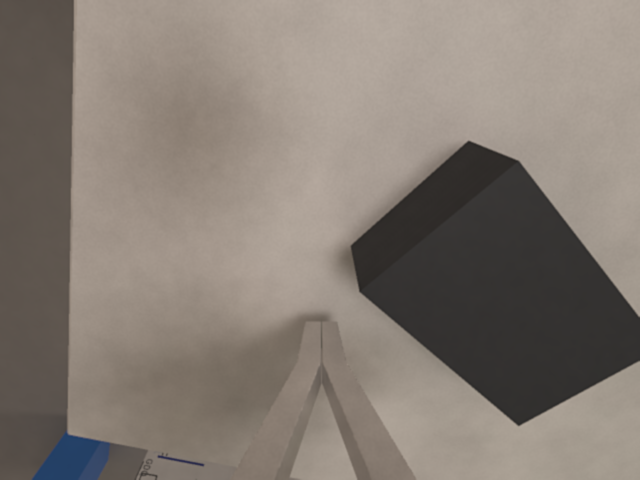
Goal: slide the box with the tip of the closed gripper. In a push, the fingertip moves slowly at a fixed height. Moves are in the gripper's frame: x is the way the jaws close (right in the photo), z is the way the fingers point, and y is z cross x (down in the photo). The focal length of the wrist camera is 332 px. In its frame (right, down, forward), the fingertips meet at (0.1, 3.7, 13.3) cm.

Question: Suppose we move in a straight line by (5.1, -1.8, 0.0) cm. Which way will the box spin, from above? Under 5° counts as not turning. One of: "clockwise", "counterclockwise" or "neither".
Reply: neither
